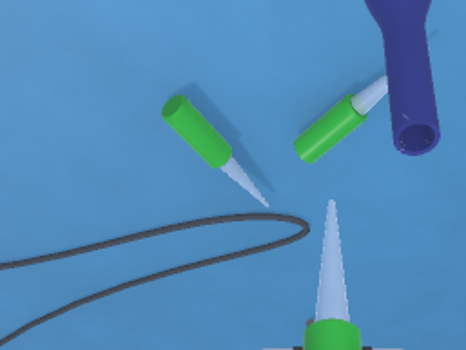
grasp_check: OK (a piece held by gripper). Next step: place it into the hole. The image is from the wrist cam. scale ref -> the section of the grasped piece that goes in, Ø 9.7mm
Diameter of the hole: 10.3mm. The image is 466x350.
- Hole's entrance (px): (416, 138)
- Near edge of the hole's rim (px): (416, 123)
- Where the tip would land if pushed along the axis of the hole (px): (330, 173)
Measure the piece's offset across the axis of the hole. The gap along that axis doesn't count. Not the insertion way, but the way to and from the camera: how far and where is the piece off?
9.7 mm too far from the camera
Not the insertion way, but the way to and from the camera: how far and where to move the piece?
9.7 mm closer to the camera
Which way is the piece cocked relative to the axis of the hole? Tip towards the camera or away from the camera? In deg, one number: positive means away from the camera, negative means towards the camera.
-2
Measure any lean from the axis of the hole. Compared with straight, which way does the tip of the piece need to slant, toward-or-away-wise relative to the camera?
Away from the camera
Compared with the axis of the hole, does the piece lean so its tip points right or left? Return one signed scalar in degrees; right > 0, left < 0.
2
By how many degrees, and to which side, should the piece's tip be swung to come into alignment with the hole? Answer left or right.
2 degrees, left
